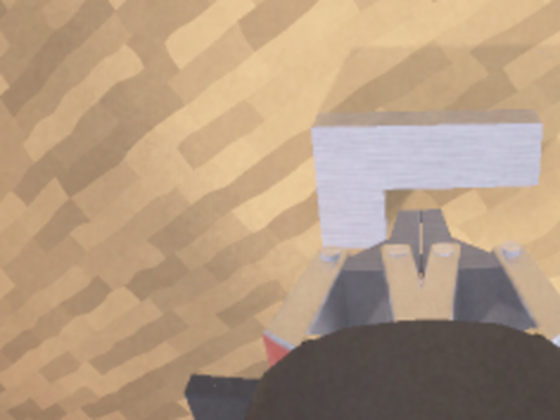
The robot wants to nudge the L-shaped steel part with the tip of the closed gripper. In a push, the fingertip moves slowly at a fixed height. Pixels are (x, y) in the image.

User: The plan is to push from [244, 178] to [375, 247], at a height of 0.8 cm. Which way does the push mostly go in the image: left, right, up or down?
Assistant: right

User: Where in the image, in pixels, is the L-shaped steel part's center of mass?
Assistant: [409, 164]

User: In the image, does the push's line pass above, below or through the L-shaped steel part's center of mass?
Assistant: Below it

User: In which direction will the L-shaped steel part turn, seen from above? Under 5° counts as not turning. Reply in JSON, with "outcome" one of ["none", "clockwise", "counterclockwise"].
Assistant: {"outcome": "counterclockwise"}
